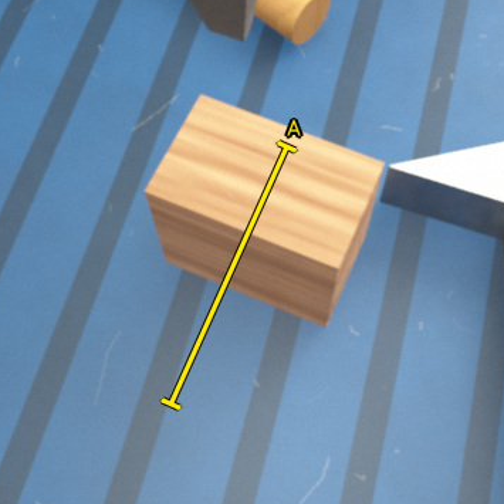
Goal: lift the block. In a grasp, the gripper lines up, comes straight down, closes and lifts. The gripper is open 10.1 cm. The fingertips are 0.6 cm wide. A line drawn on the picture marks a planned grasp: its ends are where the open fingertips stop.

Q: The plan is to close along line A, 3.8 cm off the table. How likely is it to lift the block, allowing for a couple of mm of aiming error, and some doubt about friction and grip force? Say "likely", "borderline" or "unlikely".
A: likely
